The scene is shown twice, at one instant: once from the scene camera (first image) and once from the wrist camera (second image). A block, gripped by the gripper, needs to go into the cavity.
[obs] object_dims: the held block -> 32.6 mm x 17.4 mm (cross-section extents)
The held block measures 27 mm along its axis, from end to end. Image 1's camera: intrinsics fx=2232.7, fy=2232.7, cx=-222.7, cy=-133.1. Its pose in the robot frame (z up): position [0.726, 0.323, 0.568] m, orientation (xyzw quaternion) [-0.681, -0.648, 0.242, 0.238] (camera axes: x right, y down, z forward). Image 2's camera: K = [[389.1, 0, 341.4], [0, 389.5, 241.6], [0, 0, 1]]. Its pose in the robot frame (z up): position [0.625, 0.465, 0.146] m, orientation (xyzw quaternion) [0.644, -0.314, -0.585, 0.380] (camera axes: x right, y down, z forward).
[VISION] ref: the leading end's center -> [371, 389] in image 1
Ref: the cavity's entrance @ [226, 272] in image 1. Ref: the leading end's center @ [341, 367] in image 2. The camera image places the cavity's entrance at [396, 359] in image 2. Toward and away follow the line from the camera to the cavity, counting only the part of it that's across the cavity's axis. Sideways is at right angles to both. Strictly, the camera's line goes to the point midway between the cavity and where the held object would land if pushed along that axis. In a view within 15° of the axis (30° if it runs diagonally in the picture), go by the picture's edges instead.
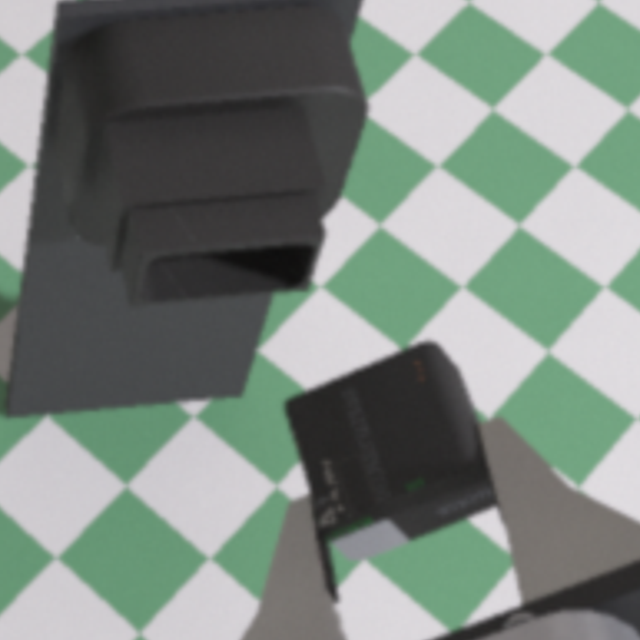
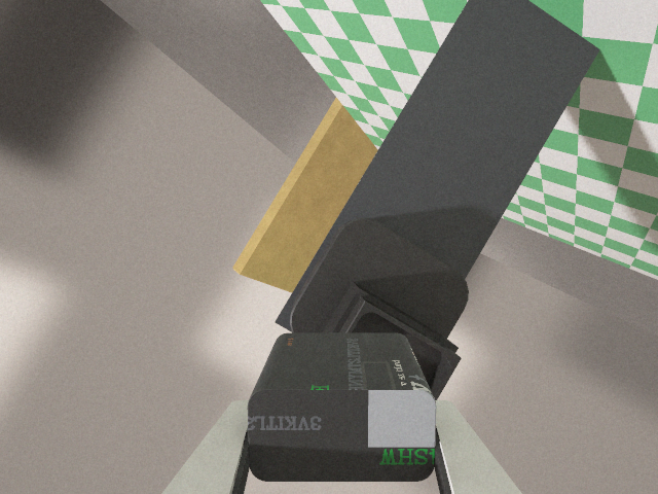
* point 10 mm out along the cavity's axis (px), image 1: [237, 317]
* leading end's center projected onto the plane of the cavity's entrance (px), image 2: [334, 336]

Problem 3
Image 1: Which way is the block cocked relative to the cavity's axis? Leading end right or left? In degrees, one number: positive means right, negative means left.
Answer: -3

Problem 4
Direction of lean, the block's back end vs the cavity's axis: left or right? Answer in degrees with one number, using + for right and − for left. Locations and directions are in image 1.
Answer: 3
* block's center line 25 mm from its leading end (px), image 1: [411, 503]
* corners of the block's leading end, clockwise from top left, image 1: [277, 401], [432, 335], [466, 376], [313, 440]
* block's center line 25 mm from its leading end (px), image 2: [341, 428]
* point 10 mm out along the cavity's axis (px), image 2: [403, 370]

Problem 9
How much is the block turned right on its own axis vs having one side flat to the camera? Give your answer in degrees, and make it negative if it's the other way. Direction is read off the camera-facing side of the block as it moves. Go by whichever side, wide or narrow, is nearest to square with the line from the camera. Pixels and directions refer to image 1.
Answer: -13
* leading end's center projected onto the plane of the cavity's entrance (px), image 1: [333, 255]

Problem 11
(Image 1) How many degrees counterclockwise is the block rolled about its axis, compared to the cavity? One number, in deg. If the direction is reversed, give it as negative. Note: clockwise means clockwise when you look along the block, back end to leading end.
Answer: 31

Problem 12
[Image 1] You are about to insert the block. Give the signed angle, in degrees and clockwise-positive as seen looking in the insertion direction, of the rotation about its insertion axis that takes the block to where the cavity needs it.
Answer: +31°

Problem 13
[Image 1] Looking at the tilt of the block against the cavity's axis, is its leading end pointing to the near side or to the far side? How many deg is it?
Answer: far side, 7°
